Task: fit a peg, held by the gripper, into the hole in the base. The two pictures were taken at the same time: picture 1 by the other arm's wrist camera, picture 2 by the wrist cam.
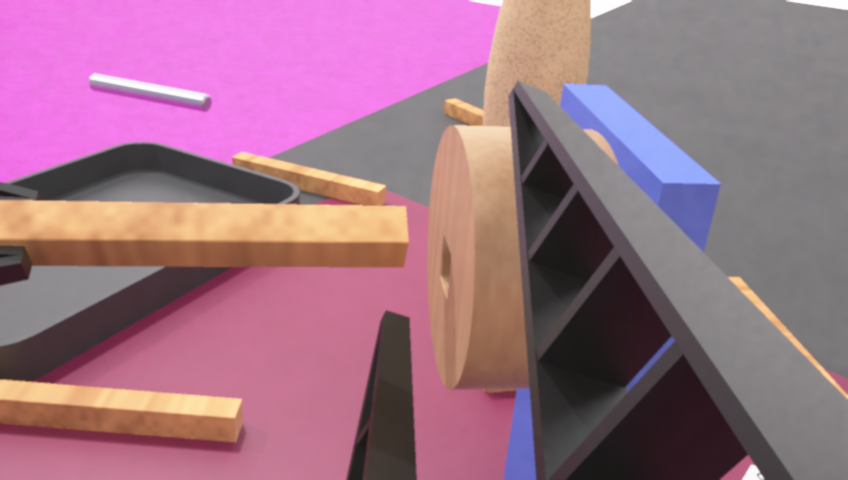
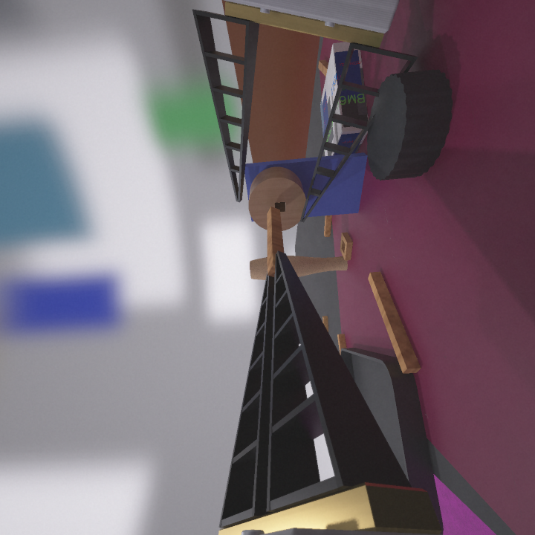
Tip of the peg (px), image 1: x=404, y=237
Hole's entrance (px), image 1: x=445, y=266
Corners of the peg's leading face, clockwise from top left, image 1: x=405, y=205, x=408, y=243, x=403, y=268, x=400, y=231
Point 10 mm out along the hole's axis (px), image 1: x=395, y=266
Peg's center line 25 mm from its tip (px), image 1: x=273, y=235
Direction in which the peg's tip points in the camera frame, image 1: [0.99, 0.01, 0.15]
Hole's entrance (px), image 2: x=280, y=207
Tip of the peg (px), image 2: x=273, y=212
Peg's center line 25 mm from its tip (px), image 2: x=274, y=227
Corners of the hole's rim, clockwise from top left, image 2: x=274, y=202, x=285, y=202, x=285, y=211, x=275, y=212
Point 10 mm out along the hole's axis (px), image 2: x=281, y=212
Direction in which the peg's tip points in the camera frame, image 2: [-0.01, -0.63, 0.77]
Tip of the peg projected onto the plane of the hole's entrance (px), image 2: x=273, y=207
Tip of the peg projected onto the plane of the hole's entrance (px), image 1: x=448, y=237
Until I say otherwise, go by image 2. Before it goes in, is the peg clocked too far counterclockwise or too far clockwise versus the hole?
clockwise
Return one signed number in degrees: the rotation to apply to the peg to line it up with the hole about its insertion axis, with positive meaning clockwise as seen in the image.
-29
